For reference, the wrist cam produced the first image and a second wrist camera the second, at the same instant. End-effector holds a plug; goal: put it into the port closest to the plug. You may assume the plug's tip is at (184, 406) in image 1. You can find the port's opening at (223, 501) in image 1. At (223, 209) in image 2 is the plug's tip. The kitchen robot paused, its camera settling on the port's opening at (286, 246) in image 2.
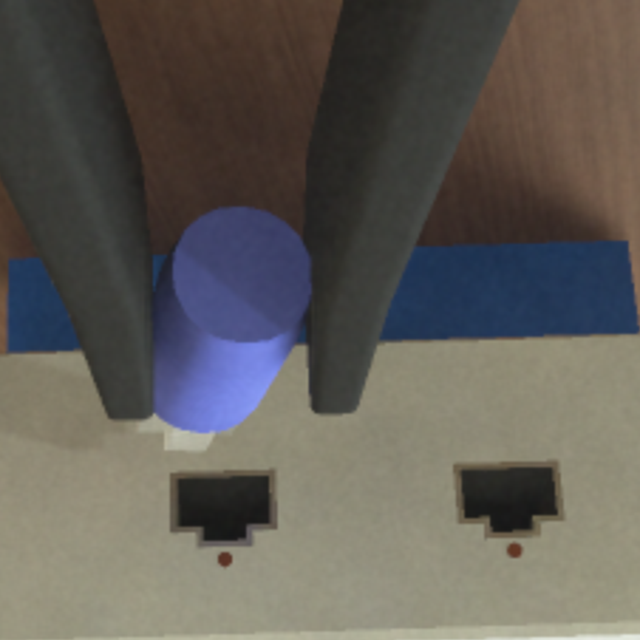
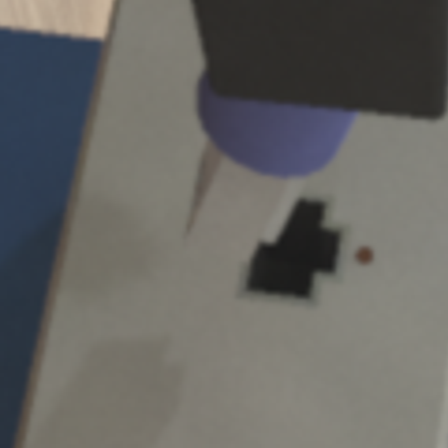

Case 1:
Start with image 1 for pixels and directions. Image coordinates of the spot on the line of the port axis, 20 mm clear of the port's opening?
(219, 416)
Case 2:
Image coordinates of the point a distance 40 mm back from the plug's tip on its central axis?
(234, 295)
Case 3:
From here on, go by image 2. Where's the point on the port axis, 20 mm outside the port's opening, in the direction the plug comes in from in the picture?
(281, 145)
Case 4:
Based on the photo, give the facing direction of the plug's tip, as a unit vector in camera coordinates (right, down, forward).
[-0.35, 0.43, 0.83]
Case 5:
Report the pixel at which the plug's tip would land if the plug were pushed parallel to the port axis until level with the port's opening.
(230, 274)
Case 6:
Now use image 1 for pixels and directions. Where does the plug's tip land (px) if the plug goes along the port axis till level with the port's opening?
(189, 465)
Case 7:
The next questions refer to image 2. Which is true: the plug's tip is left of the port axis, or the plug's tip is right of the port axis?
left
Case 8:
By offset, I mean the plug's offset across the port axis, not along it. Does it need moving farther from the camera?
Yes.
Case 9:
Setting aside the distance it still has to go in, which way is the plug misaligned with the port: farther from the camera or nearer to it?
Nearer
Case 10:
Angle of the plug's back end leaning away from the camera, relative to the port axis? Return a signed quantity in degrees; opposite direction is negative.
5
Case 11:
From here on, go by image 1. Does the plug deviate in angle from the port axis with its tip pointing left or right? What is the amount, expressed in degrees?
left, 9°
